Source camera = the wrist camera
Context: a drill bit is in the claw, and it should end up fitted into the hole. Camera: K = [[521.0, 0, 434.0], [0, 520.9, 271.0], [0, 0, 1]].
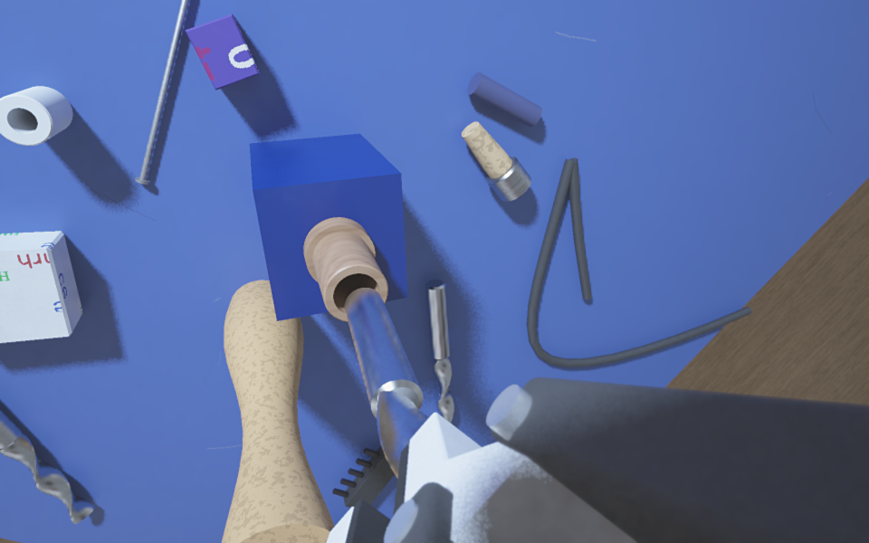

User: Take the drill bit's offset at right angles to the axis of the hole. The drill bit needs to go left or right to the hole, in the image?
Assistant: Left

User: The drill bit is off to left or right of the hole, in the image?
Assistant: Right

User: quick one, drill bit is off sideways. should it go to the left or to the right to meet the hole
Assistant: to the left

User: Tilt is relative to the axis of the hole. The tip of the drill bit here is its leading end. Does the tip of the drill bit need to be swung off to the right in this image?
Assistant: No.

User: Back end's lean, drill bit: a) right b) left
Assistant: b

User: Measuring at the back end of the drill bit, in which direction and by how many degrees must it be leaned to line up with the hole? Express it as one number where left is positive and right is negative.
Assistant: -2°

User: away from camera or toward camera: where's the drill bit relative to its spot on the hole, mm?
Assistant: away from camera, 1.1 mm

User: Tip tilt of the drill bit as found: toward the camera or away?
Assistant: As found, the tip is tilted 3° away from the camera.

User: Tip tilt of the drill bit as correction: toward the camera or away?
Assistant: As correction, the tip should be tilted 3° toward the camera.
